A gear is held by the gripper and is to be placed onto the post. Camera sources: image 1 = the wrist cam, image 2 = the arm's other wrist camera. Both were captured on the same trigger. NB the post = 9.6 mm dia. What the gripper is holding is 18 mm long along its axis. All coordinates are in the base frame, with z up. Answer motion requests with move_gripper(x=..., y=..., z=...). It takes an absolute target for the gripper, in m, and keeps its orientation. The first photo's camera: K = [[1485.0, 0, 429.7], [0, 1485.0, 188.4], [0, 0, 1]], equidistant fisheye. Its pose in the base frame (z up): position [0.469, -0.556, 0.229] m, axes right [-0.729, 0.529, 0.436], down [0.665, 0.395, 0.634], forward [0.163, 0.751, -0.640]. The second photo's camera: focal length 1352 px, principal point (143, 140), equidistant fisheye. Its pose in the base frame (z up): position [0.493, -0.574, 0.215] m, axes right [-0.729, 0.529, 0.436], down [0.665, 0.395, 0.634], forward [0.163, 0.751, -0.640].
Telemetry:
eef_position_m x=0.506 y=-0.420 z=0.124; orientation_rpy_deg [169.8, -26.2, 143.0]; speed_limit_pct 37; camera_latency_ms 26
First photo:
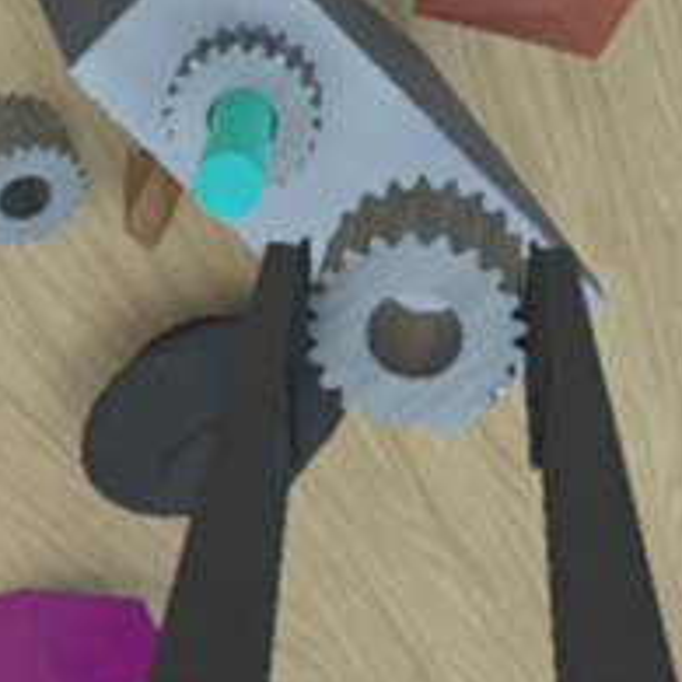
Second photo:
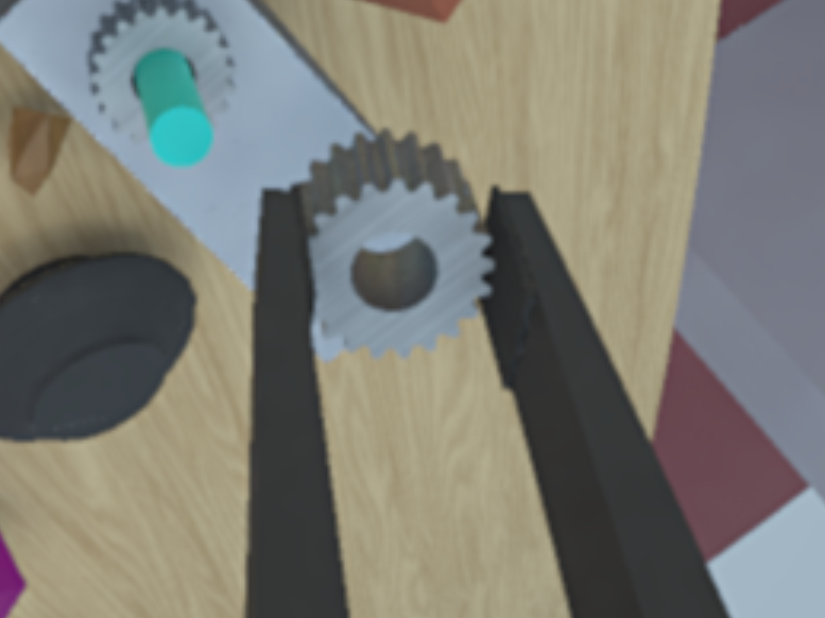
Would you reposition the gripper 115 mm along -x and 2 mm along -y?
move_gripper(x=0.391, y=-0.422, z=0.124)
